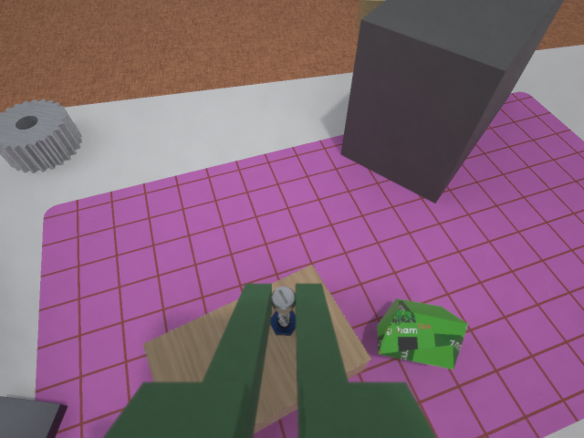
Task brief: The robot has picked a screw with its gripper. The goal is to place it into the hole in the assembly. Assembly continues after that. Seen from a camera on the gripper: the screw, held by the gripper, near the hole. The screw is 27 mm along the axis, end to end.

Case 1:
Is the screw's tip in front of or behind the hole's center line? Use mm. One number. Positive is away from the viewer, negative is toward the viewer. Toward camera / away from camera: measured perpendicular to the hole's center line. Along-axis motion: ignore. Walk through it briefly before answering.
Tip at (284, 321), hole at (283, 320)
Gap along the axis ≈ 1.5 mm
Pushed straight in, it lands at (284, 322)
Its miss has a component of 1.4 px toward the viewer
Scale that way ≈ 2.15 px/mm
Offset = 1.4 / 2.15 = 0.7 mm
So: -0.7
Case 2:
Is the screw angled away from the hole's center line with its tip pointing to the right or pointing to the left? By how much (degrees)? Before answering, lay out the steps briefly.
Tip at (284, 321)
20 mm back along its center line: (283, 304)
If it were straight, that would be at (283, 303)
The difference has a component of 0.3 px to the right
At about 2.49 px/mm, that's 0.3 / 2.49 = 0.1 mm
Its top leans asin(0.1 / 20) = 0° that way
So: 0 degrees
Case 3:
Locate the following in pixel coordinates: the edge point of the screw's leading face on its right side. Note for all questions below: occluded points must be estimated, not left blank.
(289, 320)
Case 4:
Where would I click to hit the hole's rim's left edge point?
(276, 321)
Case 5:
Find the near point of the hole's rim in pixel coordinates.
(284, 327)
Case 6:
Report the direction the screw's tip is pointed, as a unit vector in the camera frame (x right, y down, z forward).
[-0.01, 0.56, 0.83]
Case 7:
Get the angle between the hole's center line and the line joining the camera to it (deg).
20
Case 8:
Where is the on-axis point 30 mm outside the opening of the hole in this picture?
(282, 293)
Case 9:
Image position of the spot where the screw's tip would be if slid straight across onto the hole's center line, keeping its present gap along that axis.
(283, 319)
